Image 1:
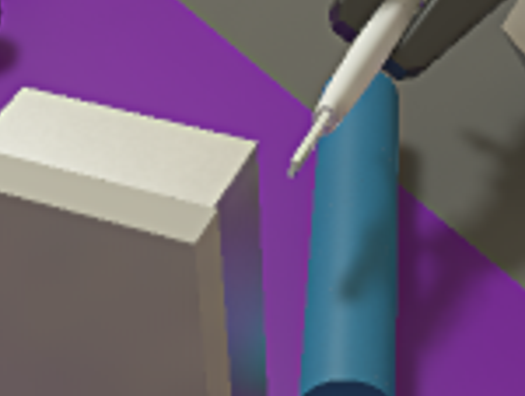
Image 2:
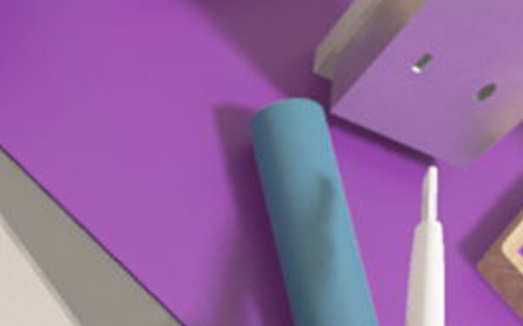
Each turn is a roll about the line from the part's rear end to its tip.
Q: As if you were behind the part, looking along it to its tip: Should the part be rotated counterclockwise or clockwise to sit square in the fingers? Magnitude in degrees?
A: counterclockwise, 16°
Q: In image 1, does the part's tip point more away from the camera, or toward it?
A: toward
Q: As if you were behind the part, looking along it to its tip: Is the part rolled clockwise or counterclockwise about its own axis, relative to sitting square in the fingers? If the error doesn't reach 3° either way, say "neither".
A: clockwise
